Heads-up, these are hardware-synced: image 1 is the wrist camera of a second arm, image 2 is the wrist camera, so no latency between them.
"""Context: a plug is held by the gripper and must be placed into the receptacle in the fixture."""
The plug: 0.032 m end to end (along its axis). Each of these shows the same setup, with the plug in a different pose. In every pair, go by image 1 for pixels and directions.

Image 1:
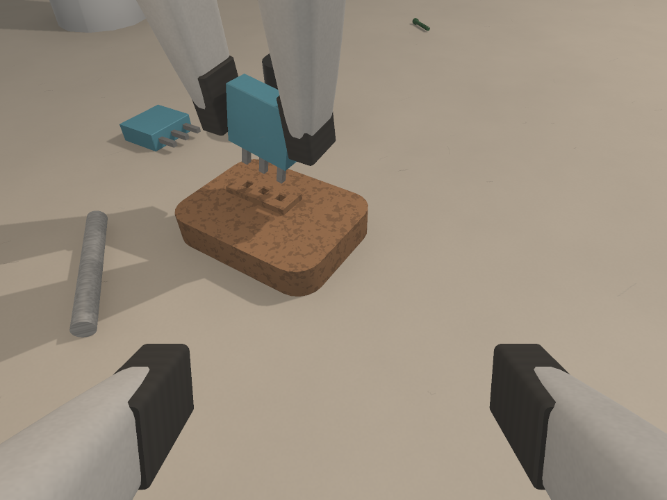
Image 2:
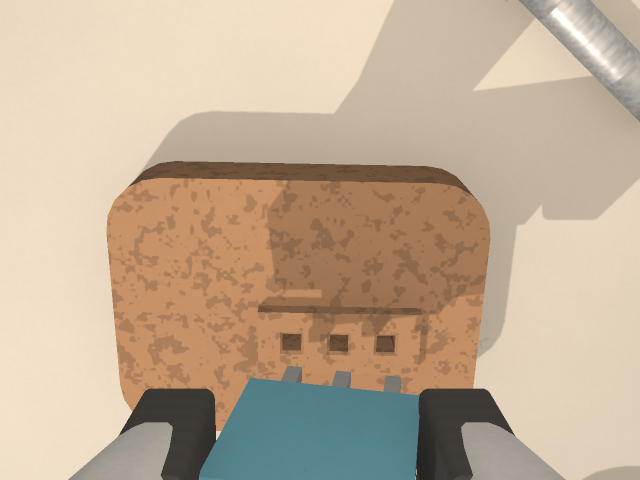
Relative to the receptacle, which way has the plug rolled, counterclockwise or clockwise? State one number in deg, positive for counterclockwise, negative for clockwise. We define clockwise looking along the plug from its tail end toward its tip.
1
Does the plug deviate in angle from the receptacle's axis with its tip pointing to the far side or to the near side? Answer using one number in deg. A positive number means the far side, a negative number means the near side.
8
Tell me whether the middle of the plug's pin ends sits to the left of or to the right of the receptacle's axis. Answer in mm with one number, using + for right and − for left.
1
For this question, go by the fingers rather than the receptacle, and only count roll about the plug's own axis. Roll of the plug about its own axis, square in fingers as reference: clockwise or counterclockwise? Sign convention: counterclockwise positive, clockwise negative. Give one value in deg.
0
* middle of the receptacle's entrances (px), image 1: (263, 190)
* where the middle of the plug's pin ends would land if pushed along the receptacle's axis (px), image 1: (265, 186)
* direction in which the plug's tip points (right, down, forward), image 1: [-0.16, 0.66, 0.74]

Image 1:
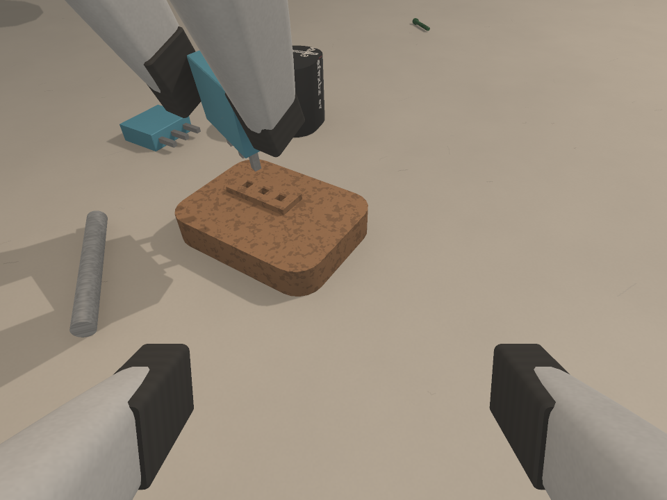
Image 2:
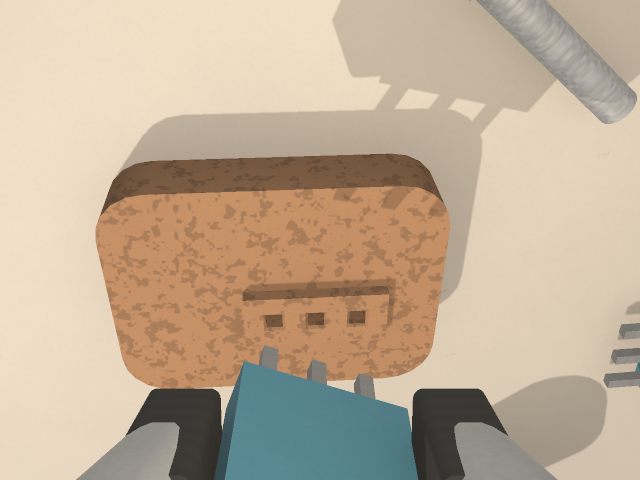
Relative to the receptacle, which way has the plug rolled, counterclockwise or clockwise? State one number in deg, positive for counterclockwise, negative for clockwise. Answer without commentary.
-20
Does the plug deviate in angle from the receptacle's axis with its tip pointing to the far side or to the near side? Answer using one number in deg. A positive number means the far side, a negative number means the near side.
10
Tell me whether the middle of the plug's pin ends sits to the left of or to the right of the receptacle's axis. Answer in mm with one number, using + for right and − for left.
-5
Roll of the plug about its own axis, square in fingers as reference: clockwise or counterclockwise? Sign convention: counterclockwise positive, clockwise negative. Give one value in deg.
-20
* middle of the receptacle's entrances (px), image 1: (263, 190)
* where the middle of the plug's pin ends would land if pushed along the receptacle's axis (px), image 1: (252, 202)
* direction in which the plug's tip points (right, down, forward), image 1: [0.03, 0.61, 0.79]

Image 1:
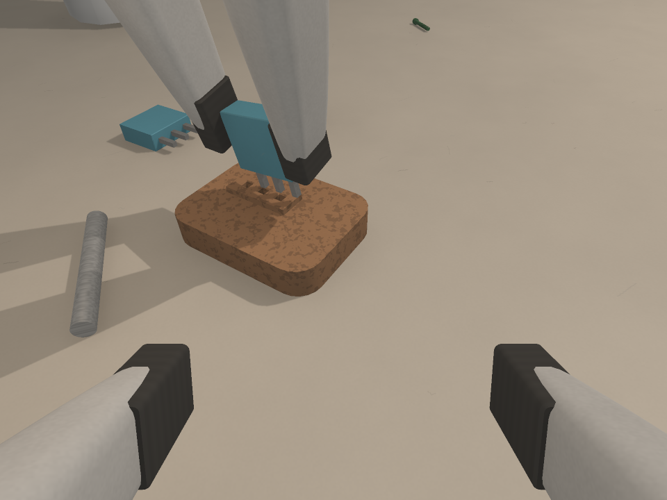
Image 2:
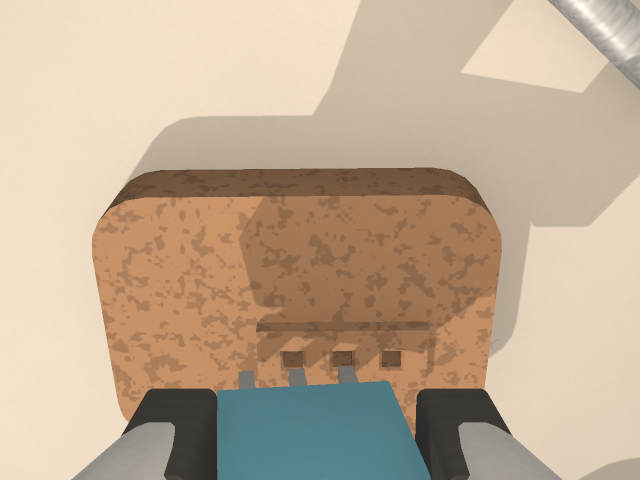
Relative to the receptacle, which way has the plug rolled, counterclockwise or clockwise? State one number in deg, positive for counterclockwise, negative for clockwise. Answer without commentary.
-3
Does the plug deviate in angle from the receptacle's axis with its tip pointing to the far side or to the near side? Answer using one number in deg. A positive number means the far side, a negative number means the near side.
-2
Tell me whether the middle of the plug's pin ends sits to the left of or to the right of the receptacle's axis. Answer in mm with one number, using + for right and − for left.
6
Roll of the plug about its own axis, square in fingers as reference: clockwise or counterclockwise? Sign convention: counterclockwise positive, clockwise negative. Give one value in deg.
-2
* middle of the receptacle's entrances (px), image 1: (263, 190)
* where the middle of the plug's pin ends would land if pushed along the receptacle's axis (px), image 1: (281, 194)
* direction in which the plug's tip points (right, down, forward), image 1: [0.17, 0.73, 0.66]

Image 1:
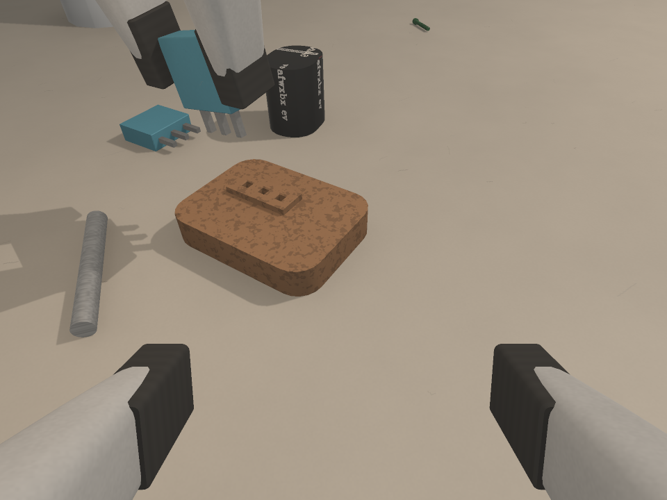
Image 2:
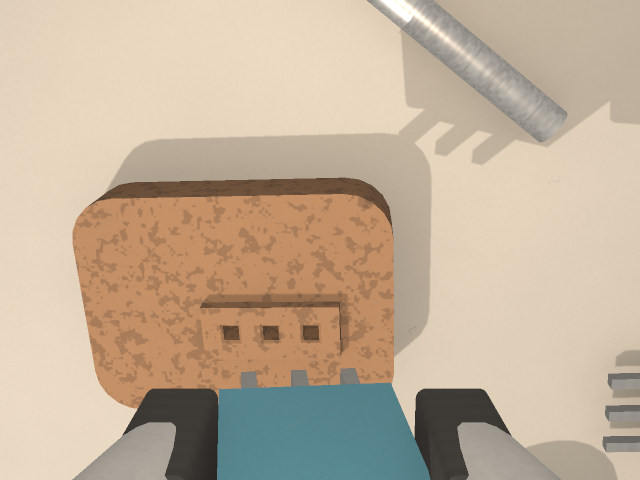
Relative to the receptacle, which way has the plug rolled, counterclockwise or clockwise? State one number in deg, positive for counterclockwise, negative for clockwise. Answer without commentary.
-5
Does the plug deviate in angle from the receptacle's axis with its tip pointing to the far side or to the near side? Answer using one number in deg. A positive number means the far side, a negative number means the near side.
-9
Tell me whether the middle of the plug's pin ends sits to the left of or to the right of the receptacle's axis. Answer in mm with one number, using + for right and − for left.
-9
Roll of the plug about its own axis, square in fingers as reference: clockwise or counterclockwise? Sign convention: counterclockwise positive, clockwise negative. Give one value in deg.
-2
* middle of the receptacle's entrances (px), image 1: (263, 190)
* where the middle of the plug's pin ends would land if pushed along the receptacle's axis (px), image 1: (237, 190)
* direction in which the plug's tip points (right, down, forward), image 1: [0.17, 0.80, 0.58]
